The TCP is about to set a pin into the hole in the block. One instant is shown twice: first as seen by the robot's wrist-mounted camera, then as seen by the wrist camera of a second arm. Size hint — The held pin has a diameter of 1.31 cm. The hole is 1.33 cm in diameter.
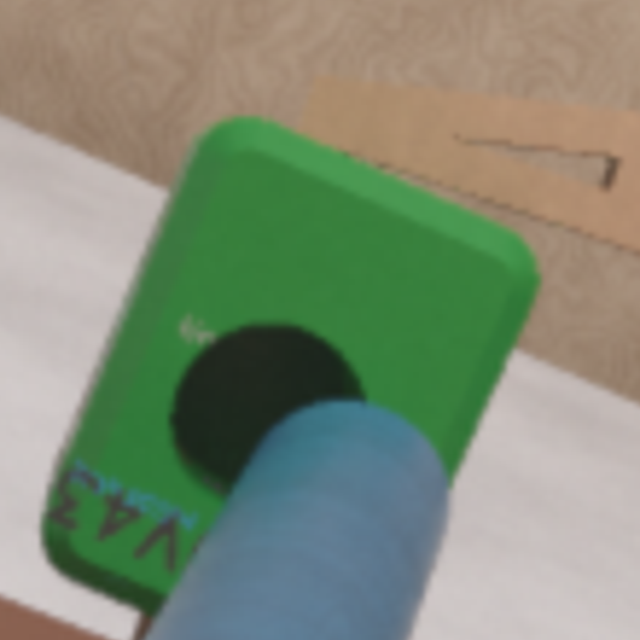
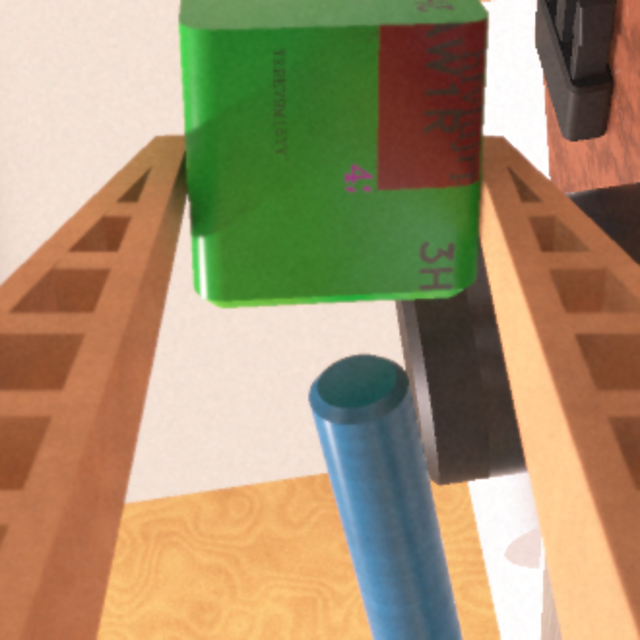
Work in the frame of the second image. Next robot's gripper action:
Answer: Tilt the pin's back end 11 degrees to the left and 7 degrees nearer to the camera, pivoting on its tip. Shift the pin 2 mm to the left and 5 mm further from the camera. Then push it straight in.
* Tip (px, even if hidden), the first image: [348, 499]
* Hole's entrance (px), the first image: [269, 422]
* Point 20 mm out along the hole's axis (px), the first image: [283, 448]
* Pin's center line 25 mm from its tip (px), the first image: [299, 605]
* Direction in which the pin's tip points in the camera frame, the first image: [0.14, -0.36, 0.92]
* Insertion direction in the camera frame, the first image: [-0.03, -0.22, 0.97]
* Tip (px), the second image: [356, 380]
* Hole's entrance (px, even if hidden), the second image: [339, 258]
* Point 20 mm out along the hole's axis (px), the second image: [339, 392]
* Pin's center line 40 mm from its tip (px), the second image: [406, 591]
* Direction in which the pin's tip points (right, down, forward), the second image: [-0.19, -0.85, -0.49]
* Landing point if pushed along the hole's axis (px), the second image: [356, 278]
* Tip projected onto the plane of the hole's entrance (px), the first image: [334, 477]
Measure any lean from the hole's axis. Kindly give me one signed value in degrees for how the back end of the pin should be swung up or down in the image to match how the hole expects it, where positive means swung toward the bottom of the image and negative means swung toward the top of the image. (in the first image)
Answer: -8°
